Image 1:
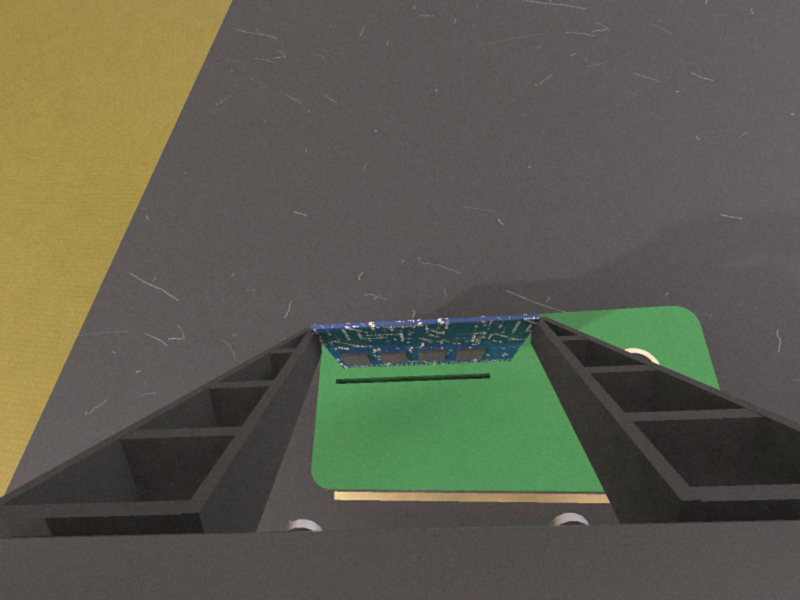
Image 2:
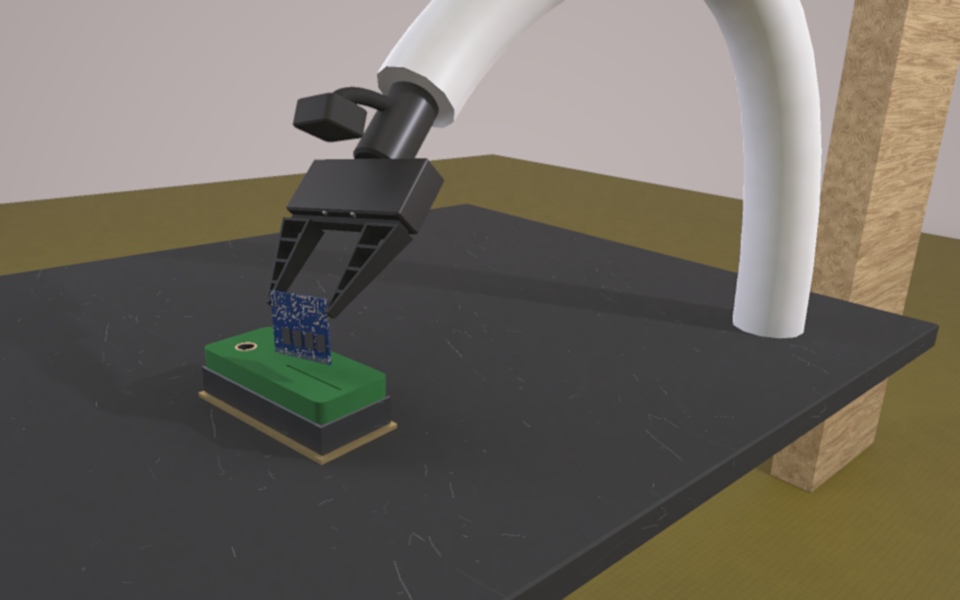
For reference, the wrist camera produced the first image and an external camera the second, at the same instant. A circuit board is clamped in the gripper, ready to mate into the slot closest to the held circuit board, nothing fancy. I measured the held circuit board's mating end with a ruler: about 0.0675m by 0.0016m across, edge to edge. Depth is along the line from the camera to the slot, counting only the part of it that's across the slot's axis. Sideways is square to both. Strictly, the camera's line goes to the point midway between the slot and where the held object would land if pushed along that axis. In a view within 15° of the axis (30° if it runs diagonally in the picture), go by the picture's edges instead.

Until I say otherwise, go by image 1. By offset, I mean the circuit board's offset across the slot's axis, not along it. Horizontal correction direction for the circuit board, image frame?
left
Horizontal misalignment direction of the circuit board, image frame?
right
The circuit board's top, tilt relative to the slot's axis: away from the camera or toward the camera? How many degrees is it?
toward, 6 deg
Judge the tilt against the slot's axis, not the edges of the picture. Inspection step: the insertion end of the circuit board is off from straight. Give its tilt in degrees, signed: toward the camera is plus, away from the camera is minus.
-6°
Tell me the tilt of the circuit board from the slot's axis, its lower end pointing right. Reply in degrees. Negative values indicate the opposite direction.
-5
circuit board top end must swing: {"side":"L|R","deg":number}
{"side":"L","deg":5}
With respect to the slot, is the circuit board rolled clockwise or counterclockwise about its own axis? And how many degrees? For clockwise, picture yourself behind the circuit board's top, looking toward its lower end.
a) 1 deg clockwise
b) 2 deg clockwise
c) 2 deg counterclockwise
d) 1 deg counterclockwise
c
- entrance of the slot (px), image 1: (410, 378)
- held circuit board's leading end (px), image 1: (425, 363)
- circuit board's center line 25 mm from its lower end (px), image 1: (425, 346)
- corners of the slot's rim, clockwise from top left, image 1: (337, 379), (488, 373), (488, 378), (336, 384)
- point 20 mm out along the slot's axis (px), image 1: (401, 366)
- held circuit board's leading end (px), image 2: (302, 358)
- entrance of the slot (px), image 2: (312, 377)
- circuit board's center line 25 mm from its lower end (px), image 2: (300, 328)
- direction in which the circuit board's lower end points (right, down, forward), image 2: [0.03, 0.98, 0.21]
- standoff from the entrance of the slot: 14.2 mm
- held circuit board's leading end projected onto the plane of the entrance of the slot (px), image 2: (303, 374)
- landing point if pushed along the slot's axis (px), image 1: (430, 372)
